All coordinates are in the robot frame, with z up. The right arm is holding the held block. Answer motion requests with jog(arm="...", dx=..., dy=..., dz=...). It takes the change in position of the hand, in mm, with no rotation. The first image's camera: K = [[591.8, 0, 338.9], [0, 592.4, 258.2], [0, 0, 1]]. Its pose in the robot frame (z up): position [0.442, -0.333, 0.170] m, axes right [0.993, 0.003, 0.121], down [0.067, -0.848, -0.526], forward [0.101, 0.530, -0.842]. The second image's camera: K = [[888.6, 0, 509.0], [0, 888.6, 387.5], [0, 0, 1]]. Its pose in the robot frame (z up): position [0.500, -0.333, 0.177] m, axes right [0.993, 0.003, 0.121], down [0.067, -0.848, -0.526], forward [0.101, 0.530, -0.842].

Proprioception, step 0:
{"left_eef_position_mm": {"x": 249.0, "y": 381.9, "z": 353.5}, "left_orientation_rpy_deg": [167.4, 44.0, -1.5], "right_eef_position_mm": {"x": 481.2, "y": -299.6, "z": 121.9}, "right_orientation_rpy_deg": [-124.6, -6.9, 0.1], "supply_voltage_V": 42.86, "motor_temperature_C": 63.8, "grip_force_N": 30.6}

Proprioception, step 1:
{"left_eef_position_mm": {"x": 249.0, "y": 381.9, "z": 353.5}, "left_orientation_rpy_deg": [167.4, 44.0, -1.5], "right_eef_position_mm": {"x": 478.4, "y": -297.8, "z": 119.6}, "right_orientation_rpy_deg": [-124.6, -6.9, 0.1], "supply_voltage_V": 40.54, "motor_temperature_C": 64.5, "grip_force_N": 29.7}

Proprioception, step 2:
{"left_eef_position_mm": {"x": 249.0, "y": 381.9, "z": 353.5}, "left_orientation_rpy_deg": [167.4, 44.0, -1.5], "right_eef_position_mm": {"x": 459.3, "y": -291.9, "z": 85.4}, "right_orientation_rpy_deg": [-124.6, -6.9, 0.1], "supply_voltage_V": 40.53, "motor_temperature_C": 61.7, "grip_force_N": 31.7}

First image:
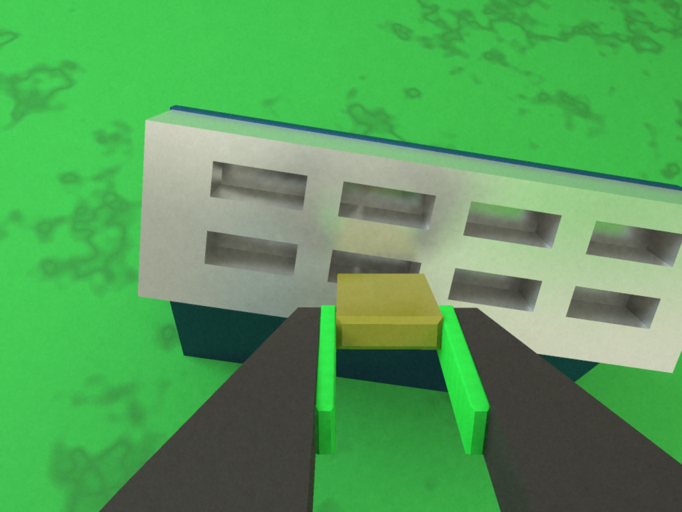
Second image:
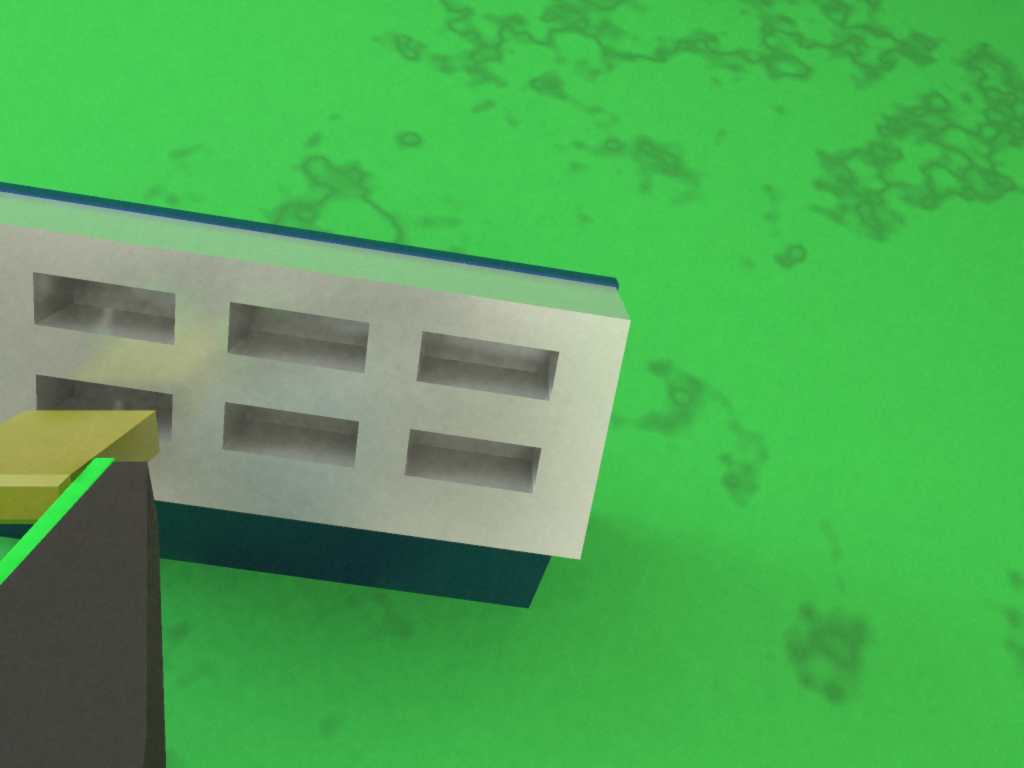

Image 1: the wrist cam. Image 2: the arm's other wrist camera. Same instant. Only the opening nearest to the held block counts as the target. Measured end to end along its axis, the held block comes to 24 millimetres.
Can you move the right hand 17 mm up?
jog(arm="right", dx=0.0, dy=0.0, dz=17.0)
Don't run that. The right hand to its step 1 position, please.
jog(arm="right", dx=19.1, dy=-5.9, dz=34.2)
